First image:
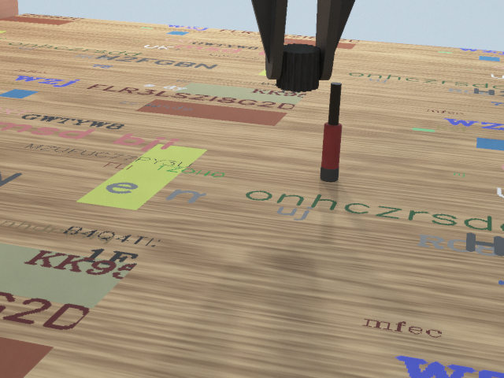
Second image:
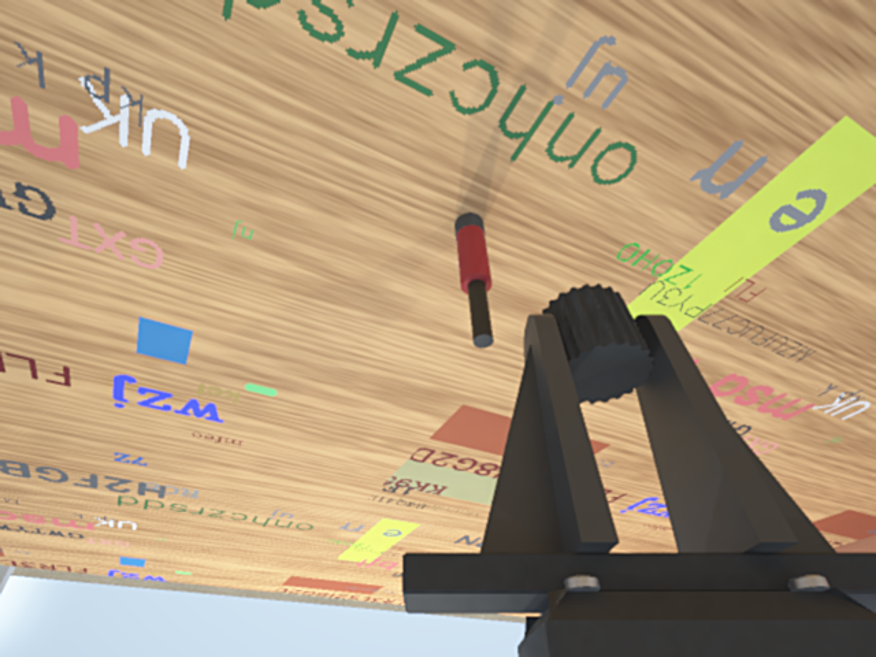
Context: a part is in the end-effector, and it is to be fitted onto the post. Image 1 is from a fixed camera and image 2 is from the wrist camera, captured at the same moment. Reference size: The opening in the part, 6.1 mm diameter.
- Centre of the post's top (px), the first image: (336, 83)
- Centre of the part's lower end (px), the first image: (297, 86)
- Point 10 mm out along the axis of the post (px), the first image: (337, 64)
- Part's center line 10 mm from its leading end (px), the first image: (298, 67)
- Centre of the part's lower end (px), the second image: (581, 316)
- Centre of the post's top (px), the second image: (483, 341)
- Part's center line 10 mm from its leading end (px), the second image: (592, 344)
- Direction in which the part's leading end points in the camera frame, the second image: [-0.05, -0.71, 0.70]
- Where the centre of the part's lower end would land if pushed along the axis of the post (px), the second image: (580, 314)
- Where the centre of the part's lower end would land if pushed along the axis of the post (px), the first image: (297, 87)

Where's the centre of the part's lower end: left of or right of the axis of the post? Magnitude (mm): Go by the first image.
20.3 mm left

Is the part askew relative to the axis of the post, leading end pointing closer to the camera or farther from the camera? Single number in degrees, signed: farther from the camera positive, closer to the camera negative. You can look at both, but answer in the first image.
4

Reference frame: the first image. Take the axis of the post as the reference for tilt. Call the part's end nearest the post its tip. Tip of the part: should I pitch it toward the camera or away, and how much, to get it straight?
Toward, 4°

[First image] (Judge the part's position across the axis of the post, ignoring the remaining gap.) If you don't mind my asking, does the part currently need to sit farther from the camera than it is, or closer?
farther

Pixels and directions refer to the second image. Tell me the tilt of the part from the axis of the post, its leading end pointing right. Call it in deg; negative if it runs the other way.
-3
